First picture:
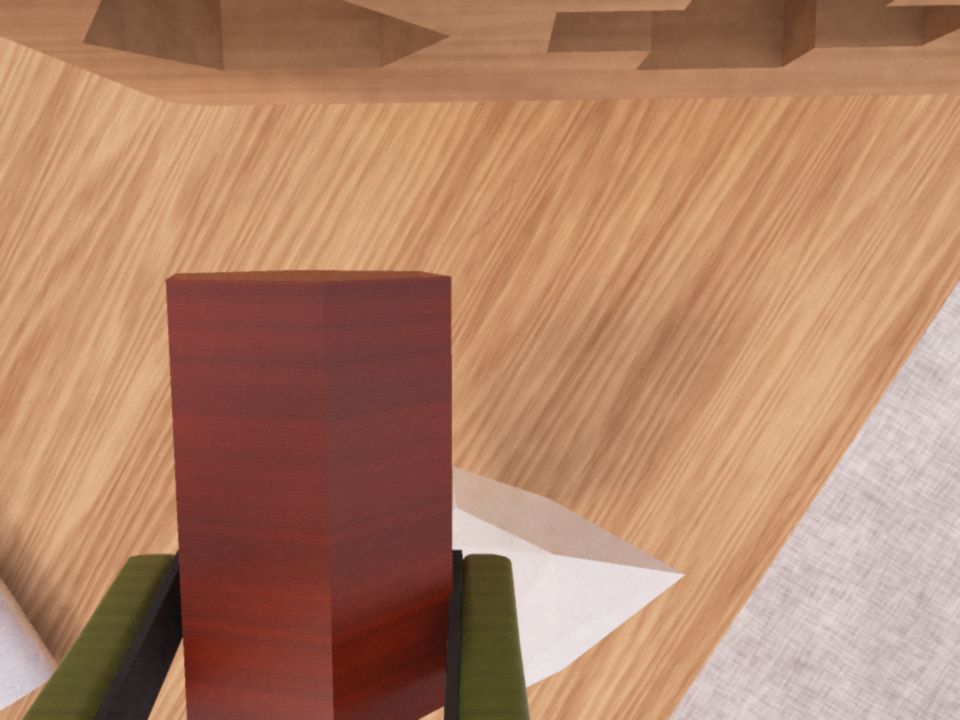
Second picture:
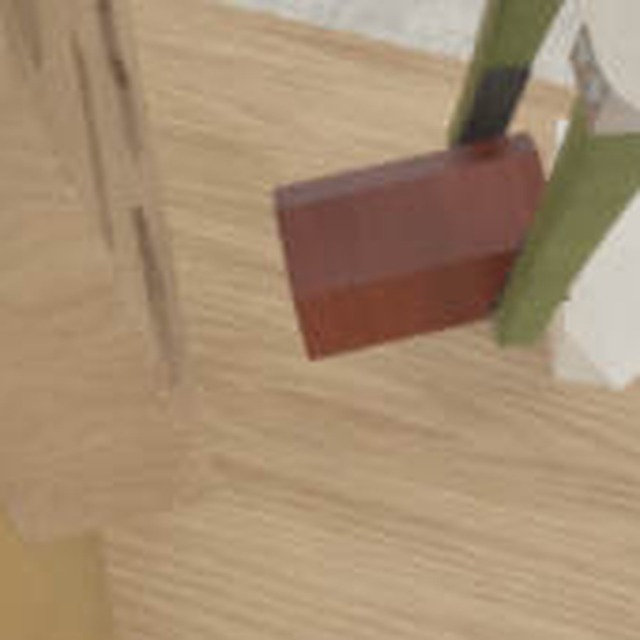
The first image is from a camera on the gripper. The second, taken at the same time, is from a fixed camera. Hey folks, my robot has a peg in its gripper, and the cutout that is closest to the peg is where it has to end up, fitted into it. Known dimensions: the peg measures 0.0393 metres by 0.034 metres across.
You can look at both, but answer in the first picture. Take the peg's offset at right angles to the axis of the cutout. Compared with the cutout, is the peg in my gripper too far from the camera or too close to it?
It's too far from the camera.

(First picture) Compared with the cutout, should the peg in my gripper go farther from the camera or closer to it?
It should go closer to the camera.

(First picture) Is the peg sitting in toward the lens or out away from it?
out

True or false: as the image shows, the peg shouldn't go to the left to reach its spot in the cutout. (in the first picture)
False

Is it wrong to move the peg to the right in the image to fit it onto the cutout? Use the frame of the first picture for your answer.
Yes

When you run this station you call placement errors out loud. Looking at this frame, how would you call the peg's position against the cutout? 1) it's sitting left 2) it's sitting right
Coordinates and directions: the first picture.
2
